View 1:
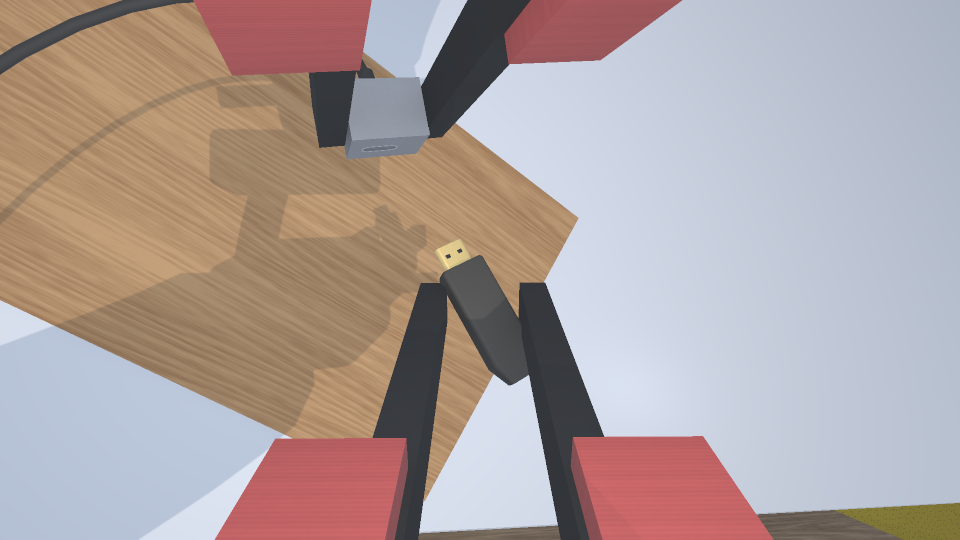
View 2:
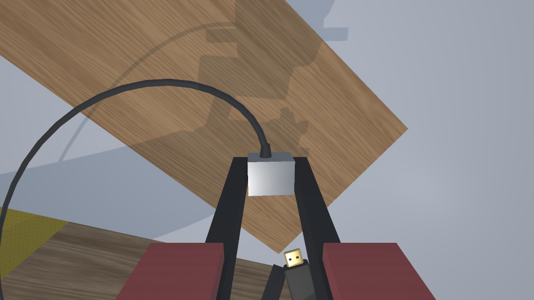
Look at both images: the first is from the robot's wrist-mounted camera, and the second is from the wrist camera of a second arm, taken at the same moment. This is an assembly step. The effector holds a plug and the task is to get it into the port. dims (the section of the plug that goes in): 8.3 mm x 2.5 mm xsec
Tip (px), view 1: (447, 244)
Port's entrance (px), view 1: (379, 148)
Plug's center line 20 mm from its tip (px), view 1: (483, 308)
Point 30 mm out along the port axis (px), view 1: (399, 254)
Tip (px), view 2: (291, 250)
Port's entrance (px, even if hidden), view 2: (265, 188)
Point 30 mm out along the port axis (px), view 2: (266, 243)
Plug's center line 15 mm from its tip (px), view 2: (300, 280)
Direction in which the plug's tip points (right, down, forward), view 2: [-0.27, -0.96, 0.00]
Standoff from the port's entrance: 30.0 mm
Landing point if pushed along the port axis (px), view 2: (292, 193)
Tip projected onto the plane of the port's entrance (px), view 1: (427, 137)
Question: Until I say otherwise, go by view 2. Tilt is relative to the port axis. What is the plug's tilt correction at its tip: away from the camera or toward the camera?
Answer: The tip needs 13.2° toward the camera.
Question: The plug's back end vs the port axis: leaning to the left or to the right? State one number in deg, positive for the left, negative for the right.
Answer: -16.1
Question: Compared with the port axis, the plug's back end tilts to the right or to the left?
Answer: Right
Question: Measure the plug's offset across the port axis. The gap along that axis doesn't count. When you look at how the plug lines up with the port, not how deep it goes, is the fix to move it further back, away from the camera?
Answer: Yes
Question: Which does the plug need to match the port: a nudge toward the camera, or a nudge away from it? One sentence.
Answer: It needs a nudge away from the camera.
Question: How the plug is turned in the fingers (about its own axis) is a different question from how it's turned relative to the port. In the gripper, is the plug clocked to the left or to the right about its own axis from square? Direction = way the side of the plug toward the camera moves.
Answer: Right
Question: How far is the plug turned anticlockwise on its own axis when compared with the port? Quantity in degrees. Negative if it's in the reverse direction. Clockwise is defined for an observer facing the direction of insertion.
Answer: 1.0
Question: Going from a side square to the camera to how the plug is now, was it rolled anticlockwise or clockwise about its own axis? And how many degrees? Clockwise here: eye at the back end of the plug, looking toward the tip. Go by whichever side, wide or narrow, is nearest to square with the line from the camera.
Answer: Can't tell exactly from this view: probably between 6.0 deg clockwise and 22.0 deg anticlockwise. A closer look or another angle would help.
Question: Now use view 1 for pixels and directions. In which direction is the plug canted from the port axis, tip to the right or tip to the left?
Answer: Left
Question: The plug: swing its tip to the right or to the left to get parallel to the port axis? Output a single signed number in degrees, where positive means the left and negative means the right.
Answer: -17.8
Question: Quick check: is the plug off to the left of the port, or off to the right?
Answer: It's off to the right.
